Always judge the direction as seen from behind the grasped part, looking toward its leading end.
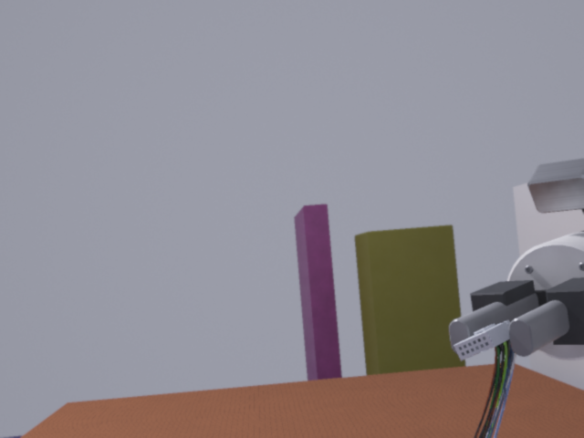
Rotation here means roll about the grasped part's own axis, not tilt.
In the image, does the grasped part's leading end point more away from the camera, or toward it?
toward

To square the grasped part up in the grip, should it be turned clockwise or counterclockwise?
counterclockwise
